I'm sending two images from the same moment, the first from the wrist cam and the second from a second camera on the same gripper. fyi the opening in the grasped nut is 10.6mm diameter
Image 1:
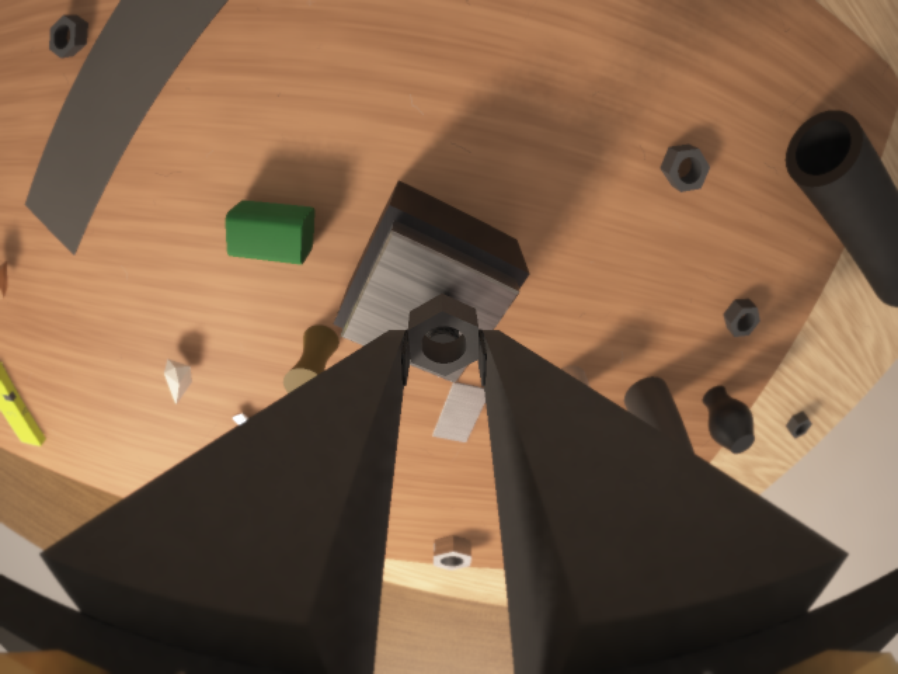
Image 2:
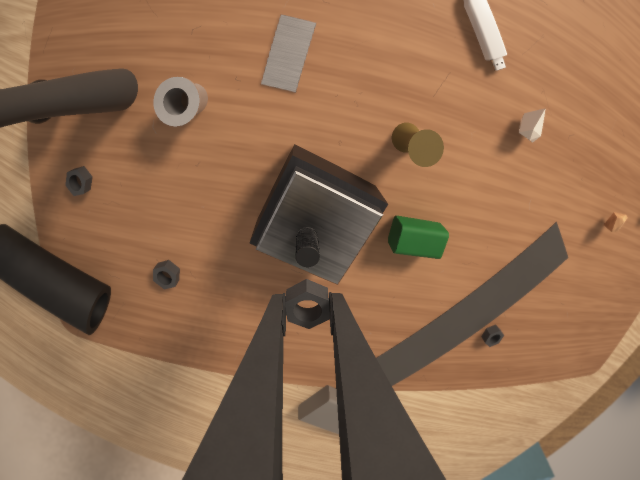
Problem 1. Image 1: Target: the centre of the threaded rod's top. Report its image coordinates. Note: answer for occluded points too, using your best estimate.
(442, 347)
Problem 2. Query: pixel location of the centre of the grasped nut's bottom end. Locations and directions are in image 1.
(443, 325)
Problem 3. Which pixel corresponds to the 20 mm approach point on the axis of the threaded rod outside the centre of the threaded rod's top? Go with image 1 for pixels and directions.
(442, 395)
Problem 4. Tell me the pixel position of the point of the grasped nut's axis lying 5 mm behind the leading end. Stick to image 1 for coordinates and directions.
(443, 336)
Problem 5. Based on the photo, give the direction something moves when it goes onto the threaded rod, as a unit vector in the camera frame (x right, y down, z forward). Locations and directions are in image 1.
[0.00, -0.56, 0.83]
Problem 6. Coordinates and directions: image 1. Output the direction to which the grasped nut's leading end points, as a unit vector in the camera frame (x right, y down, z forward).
[-0.01, -0.55, 0.84]
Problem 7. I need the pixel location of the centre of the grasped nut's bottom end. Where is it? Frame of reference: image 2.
(307, 297)
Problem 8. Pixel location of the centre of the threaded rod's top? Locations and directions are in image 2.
(307, 257)
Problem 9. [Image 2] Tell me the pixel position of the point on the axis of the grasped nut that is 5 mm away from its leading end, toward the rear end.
(307, 305)
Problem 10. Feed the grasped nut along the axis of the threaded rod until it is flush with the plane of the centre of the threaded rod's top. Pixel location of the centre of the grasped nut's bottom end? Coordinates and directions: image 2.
(307, 284)
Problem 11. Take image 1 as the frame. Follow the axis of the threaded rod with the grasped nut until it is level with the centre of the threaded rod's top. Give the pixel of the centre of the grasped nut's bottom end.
(443, 306)
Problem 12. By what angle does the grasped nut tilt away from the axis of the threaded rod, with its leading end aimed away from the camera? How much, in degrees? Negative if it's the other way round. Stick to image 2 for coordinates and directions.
-1
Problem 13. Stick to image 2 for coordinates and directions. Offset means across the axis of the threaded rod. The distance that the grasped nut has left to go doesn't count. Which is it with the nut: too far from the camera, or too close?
Too far from the camera, 13 mm.
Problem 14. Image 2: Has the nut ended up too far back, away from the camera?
Yes
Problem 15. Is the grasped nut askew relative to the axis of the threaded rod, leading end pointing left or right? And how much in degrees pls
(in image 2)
Right, 1°
